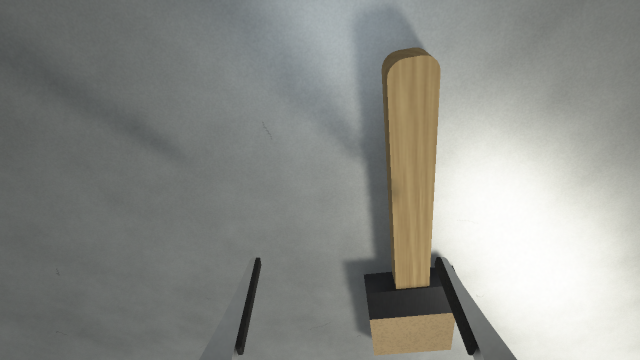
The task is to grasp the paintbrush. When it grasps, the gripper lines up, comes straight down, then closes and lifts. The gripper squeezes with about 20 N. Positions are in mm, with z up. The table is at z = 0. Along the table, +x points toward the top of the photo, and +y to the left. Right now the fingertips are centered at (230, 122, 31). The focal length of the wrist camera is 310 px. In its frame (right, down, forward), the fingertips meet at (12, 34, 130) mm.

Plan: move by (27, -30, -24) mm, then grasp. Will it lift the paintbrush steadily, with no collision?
Yes

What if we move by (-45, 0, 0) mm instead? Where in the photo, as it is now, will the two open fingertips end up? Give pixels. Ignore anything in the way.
(270, 321) and (416, 321)
